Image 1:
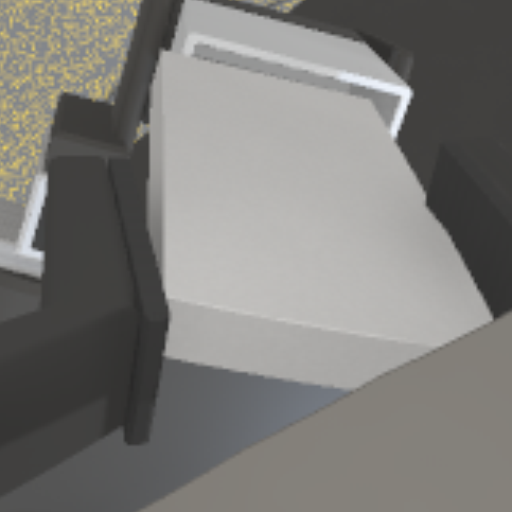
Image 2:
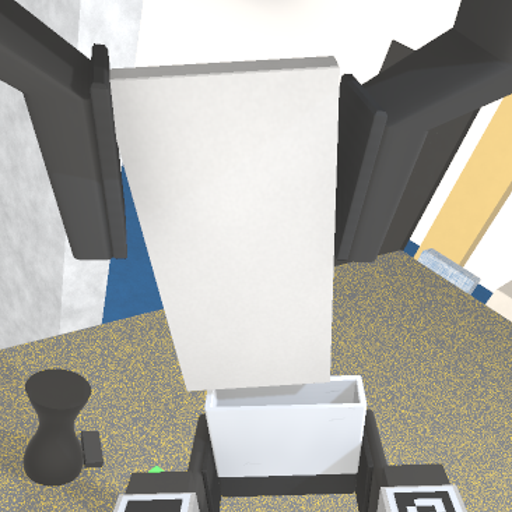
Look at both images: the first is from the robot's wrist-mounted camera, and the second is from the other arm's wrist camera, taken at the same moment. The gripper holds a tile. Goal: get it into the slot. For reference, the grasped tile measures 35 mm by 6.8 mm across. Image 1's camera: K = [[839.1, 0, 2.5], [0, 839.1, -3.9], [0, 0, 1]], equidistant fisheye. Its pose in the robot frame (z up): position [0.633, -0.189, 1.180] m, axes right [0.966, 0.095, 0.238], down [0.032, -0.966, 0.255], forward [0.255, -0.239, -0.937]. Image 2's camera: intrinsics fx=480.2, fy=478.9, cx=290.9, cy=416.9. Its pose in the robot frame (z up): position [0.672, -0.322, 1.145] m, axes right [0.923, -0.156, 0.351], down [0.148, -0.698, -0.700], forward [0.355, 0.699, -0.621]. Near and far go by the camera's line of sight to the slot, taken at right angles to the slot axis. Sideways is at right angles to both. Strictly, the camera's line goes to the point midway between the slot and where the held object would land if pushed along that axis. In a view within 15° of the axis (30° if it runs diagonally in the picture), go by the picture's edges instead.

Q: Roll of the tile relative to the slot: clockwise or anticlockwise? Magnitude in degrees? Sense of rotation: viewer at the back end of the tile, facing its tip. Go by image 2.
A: Anticlockwise, 1°

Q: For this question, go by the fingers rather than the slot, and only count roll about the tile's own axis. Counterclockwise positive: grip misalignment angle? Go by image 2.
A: -11°

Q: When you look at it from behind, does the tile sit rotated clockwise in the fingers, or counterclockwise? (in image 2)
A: clockwise

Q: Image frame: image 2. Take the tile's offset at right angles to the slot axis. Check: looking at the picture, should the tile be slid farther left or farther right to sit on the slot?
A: Farther right

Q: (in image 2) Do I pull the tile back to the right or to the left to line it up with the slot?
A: right

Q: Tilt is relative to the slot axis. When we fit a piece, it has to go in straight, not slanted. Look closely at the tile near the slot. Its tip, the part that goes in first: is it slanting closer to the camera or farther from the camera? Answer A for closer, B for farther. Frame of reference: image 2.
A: B

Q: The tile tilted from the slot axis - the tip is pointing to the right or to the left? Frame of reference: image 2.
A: Right

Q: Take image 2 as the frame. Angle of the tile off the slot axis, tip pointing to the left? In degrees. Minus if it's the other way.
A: -2
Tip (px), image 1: [262, 94]
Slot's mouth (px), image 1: [294, 95]
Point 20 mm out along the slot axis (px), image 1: [320, 143]
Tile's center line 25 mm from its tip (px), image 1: [284, 166]
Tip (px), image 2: [258, 377]
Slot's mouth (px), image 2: [285, 392]
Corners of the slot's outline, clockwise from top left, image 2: [214, 383], [355, 379], [359, 402], [211, 406]
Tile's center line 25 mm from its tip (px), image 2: [248, 291]
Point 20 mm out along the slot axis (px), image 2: [283, 327]
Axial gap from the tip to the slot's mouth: 4.8 mm
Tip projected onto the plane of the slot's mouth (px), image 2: [259, 392]
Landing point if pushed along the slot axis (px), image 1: [257, 84]

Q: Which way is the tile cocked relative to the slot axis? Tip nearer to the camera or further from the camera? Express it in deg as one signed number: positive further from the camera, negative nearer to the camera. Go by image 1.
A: -1
